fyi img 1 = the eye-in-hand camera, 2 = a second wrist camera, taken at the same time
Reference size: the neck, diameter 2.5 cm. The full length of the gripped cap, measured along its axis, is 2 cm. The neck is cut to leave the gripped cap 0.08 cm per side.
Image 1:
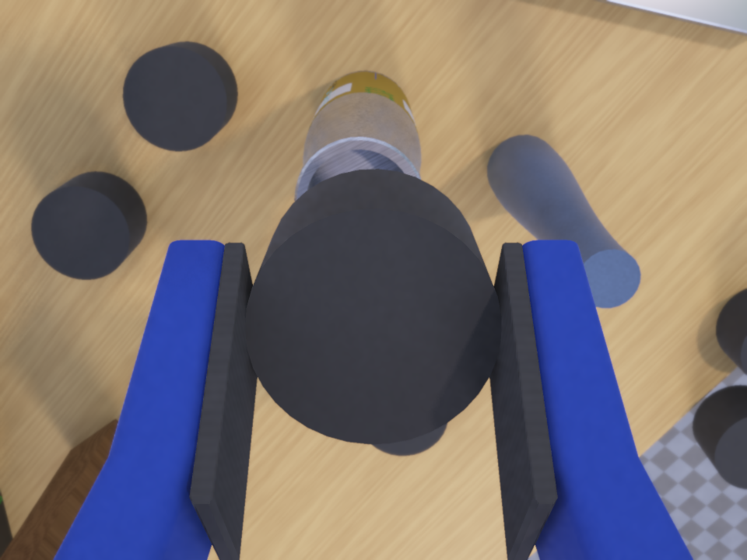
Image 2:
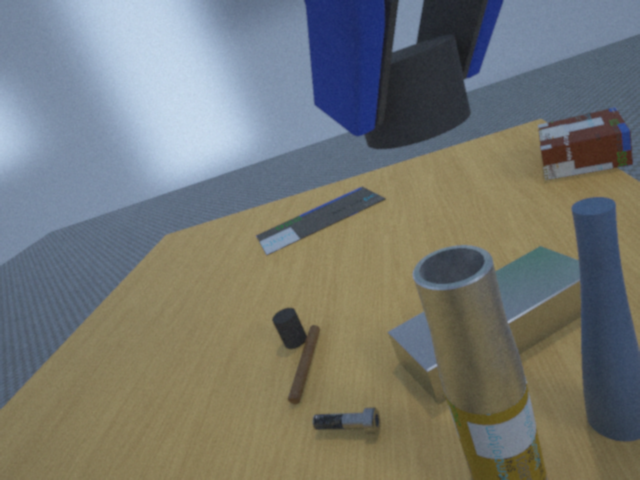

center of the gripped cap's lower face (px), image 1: [373, 273]
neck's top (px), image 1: [359, 202]
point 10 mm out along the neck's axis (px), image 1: [358, 216]
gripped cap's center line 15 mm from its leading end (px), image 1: [373, 314]
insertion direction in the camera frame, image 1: [0.00, -0.35, 0.94]
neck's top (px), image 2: [451, 265]
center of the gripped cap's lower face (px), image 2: [417, 128]
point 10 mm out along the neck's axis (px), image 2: [443, 238]
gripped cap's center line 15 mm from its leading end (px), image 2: [403, 75]
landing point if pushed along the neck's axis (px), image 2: [452, 259]
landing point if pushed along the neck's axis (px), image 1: [373, 194]
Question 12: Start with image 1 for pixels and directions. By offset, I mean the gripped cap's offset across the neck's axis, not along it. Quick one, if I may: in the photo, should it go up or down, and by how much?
Down, 1.6 mm
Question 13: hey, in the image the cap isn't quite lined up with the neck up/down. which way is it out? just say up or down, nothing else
up
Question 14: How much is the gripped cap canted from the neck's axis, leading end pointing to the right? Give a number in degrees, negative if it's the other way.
0
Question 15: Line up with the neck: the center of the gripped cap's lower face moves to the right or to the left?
left
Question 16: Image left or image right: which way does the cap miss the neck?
Image right
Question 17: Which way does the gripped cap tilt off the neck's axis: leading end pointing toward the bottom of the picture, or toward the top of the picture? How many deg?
0°
